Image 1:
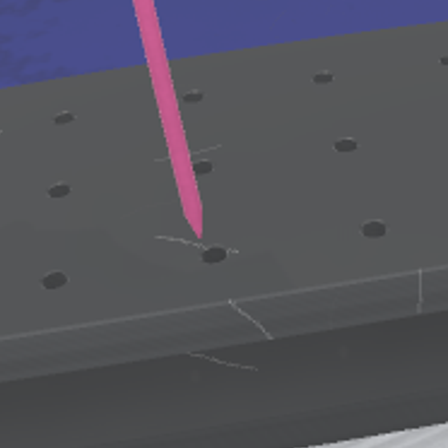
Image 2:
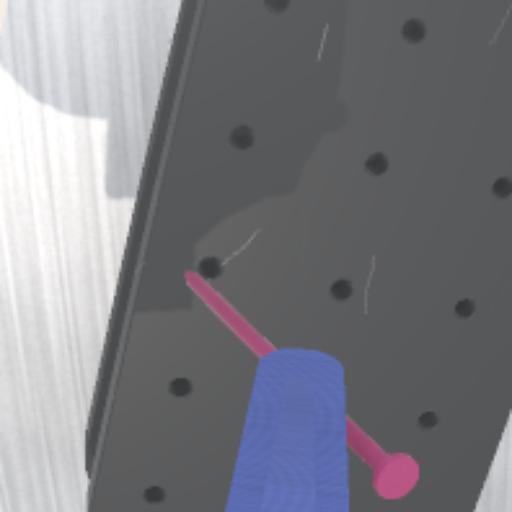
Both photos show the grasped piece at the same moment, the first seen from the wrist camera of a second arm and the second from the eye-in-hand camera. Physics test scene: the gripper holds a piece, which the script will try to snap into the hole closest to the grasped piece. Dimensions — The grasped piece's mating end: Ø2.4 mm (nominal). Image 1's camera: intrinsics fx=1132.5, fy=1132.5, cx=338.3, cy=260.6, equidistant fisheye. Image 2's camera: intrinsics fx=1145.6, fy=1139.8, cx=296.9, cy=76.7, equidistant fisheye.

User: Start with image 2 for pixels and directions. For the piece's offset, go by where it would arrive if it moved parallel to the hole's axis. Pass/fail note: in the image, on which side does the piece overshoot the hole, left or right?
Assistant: Left

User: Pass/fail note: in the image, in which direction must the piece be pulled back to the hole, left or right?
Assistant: Right

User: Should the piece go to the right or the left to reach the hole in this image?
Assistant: The right

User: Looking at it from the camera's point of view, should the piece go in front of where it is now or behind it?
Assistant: behind

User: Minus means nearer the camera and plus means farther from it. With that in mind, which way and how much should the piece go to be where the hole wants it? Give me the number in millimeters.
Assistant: +3.2 mm

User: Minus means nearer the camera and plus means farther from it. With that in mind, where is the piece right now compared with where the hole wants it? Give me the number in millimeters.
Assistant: -3.2 mm

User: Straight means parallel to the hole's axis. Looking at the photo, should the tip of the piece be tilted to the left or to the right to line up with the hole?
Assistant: To the right.

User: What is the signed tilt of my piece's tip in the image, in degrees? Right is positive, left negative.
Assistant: -16°

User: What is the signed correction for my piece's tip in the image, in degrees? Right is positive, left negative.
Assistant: 16°
